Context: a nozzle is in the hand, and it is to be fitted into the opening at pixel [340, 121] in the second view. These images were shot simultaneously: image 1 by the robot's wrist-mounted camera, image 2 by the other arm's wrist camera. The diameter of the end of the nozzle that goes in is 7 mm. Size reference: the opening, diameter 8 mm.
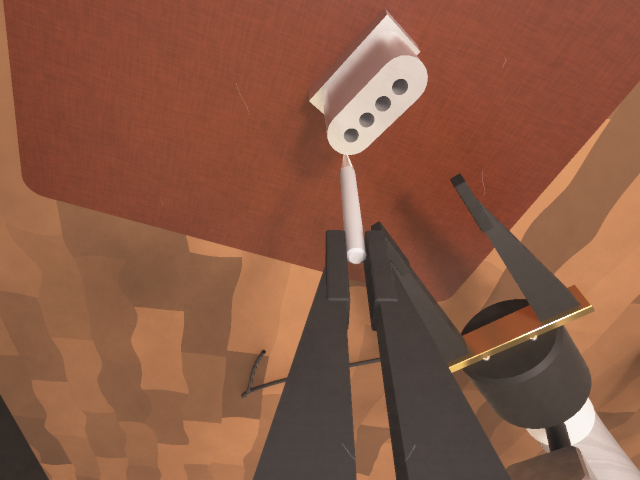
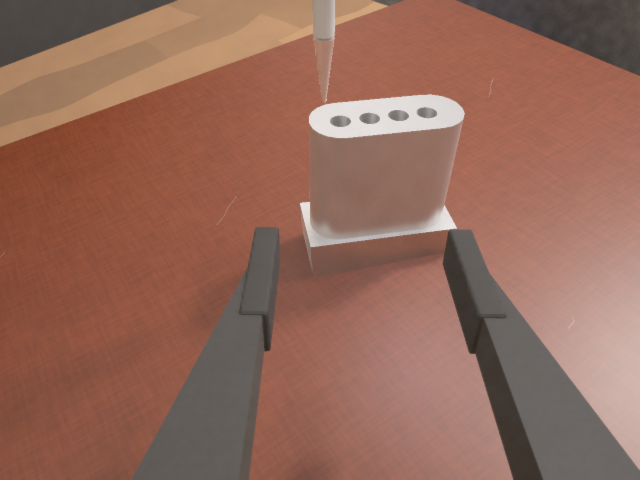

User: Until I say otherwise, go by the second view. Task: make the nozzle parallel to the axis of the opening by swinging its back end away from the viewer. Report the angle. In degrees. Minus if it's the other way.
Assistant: -4
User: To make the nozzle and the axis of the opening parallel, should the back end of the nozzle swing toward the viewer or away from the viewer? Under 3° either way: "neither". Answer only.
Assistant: Toward
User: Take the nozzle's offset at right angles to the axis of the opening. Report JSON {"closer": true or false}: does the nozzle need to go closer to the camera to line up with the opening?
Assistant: {"closer": false}
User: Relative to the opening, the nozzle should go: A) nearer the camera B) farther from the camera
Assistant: B
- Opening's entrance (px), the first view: (351, 135)
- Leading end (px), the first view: (345, 152)
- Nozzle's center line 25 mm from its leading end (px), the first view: (347, 174)
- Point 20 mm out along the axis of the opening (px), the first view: (355, 152)
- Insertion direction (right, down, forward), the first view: [-0.04, -0.61, 0.79]
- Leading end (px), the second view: (324, 101)
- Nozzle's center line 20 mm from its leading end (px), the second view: (323, 46)
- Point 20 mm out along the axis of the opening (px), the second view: (342, 71)
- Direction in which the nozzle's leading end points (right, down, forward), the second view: [0.01, 0.76, 0.65]
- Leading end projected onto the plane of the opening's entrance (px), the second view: (323, 124)
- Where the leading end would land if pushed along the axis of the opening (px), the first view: (343, 145)
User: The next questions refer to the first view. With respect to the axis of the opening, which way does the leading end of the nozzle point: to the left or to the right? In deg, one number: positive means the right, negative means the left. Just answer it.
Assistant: +2
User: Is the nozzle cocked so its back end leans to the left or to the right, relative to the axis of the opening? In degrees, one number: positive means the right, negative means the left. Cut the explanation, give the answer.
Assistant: -2
